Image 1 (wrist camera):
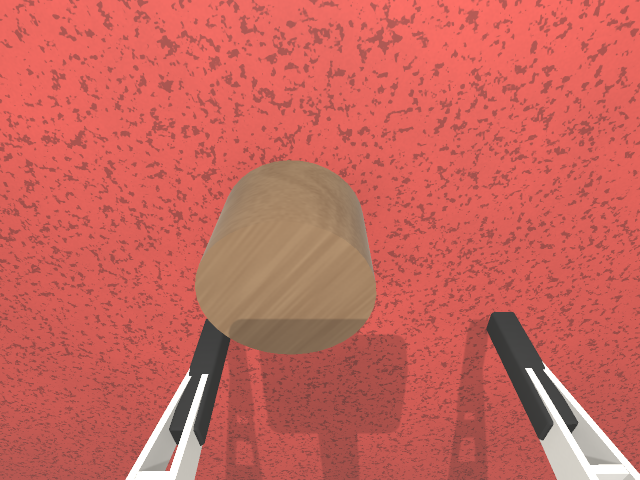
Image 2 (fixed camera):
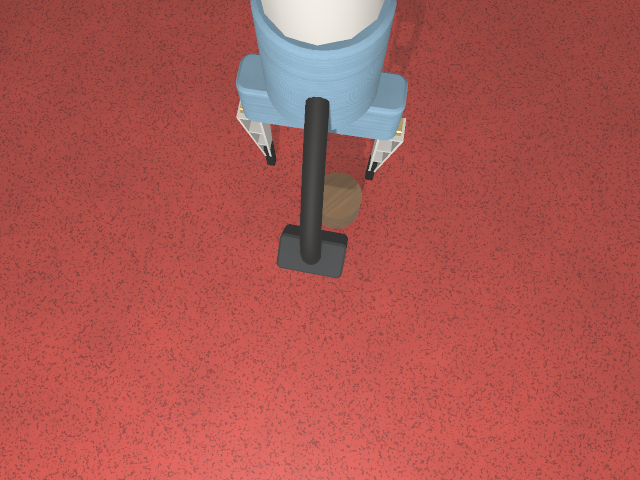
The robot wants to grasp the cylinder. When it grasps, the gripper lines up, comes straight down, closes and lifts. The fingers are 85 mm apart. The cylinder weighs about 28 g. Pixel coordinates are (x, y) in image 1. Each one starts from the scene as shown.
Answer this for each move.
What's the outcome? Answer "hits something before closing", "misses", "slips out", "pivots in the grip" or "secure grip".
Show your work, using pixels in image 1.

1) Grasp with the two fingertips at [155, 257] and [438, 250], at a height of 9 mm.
Way in: clear.
The fingers overlap it by 23 mm from their tips.
Width at the pads: 42 mm
Once gripped, the pads press on it about 5° from head-on.
Weight: about 28 g
Center of mass: [290, 256], 4 mm horizontally from the middle of where it's gripped
The pads can hold that.
Answer: secure grip

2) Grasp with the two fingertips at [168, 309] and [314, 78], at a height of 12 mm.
Way in: clear.
The fingers overlap it by 20 mm from their tips.
They meet a corner or a slope.
That's too steep for friction to hold.
Answer: slips out

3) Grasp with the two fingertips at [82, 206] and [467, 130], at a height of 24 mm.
Way in: clear.
Between the pads: nothing. They close 5 mm to the side of it.
Answer: misses
